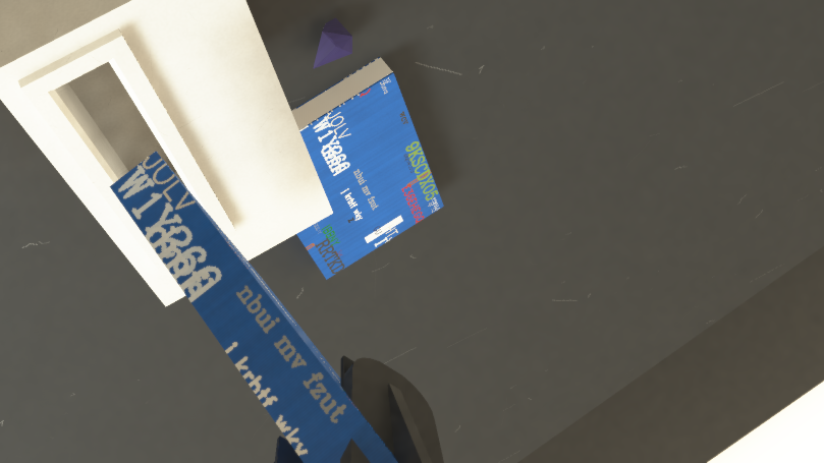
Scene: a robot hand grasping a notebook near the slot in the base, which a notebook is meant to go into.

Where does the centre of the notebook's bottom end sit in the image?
(196, 238)
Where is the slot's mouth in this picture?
(145, 171)
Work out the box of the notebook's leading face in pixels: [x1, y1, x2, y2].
[108, 150, 262, 307]
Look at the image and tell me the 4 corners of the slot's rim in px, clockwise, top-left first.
(55, 93), (110, 64), (214, 232), (172, 255)
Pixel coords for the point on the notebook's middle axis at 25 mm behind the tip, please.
(244, 302)
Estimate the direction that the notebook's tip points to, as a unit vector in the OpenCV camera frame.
[-0.57, -0.61, 0.54]
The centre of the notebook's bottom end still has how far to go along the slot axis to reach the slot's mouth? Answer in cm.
2.4 cm
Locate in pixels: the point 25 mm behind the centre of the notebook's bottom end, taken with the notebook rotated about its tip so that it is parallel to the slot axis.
(230, 307)
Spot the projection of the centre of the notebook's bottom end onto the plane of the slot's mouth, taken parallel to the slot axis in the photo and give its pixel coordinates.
(167, 181)
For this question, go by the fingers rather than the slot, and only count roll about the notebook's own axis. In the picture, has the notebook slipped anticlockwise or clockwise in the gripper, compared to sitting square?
clockwise
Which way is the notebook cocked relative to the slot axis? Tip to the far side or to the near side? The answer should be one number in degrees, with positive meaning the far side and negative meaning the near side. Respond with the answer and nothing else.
-3
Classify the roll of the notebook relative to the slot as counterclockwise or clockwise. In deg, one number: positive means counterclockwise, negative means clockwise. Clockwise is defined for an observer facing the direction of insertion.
5
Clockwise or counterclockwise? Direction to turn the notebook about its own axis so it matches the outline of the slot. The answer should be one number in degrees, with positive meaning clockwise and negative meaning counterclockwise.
5
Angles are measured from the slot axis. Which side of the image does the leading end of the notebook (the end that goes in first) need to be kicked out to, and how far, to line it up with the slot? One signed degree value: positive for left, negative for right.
-8°
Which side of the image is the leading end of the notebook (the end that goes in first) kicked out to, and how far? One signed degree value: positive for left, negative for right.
8°
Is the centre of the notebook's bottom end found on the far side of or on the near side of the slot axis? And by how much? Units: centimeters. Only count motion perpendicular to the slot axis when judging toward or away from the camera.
0.7 cm to the far side
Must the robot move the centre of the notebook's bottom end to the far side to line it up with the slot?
No
